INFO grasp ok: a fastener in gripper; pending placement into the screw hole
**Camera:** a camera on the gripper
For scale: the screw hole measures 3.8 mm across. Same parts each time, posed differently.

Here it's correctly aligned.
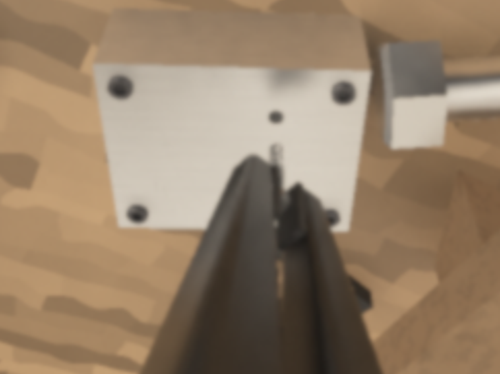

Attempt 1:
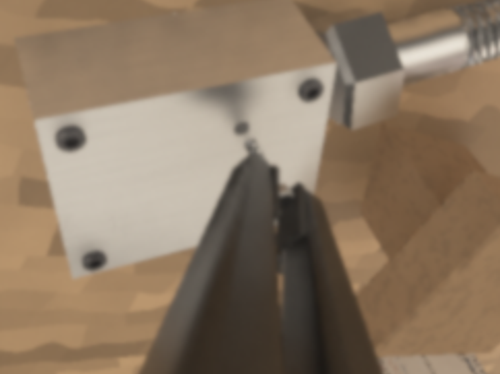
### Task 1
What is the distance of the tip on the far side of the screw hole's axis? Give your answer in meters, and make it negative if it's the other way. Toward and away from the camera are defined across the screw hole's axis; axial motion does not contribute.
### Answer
0.0036

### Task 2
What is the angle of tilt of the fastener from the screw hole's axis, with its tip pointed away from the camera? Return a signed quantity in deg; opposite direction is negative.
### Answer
2.0

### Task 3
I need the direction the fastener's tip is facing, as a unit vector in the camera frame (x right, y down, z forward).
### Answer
[-0.39, -0.67, 0.63]

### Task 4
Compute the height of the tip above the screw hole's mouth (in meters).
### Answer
0.0014 m

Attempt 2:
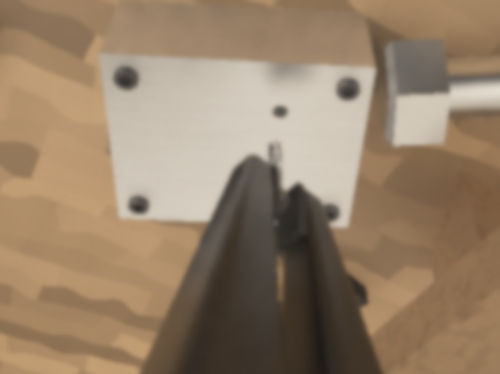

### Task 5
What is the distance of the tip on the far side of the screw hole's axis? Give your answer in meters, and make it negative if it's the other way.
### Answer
-0.0003

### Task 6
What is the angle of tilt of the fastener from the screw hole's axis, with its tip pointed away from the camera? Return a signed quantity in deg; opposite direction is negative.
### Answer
-2.2

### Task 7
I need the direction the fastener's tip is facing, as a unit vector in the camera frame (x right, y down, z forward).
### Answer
[-0.03, -0.69, 0.73]

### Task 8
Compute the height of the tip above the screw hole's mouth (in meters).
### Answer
0.0132 m

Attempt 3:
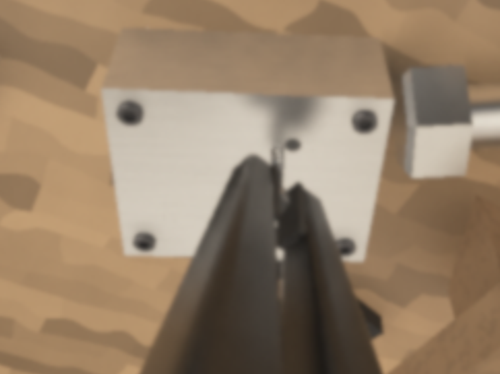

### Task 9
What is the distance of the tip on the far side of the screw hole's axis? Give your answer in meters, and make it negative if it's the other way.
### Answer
0.0001

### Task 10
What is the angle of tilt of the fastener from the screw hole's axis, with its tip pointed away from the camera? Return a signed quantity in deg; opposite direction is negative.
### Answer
1.7

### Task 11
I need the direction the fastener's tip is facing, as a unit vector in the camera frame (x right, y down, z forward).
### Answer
[0.00, -0.63, 0.77]

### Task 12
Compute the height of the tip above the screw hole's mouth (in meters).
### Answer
0.0013 m

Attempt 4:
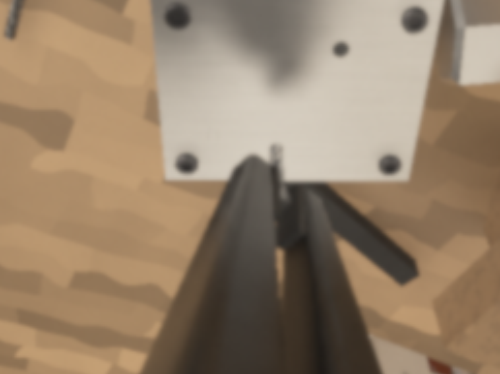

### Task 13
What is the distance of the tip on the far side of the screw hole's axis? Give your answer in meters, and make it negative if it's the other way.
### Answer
0.0149

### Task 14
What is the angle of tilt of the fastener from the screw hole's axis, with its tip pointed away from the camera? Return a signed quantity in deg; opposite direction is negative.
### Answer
-1.5

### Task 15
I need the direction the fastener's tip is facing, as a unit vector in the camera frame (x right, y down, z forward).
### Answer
[-0.01, -0.66, 0.75]

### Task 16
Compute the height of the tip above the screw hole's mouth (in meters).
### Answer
0.0124 m

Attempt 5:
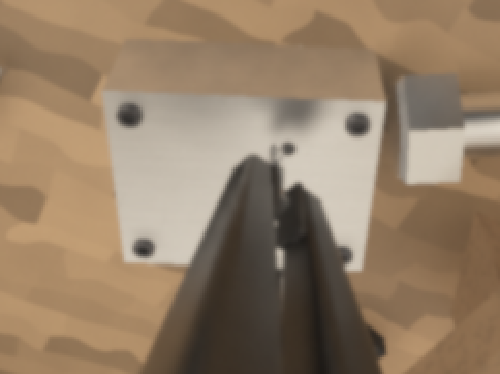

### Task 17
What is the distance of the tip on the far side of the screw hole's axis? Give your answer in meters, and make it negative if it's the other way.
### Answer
-0.0026

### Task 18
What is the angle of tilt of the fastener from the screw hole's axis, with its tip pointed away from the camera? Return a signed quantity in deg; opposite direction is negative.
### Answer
-4.4

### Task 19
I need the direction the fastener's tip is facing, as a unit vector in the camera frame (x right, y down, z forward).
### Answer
[-0.01, -0.66, 0.75]

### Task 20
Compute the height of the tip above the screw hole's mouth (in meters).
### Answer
0.0036 m

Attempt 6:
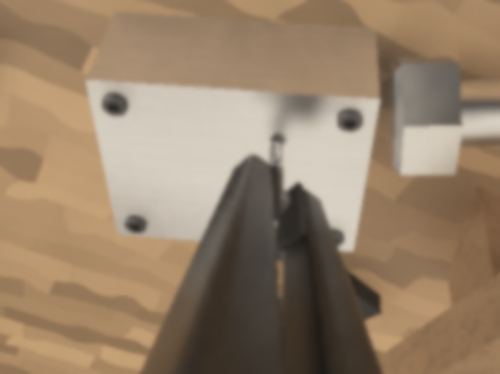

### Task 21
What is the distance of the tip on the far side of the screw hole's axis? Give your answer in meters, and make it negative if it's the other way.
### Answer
0.0011

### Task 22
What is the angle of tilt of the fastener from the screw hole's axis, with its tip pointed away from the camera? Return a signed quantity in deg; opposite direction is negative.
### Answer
5.1

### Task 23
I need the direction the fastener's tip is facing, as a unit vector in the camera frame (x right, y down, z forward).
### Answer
[-0.01, -0.66, 0.75]

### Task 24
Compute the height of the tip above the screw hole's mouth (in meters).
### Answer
0.0015 m
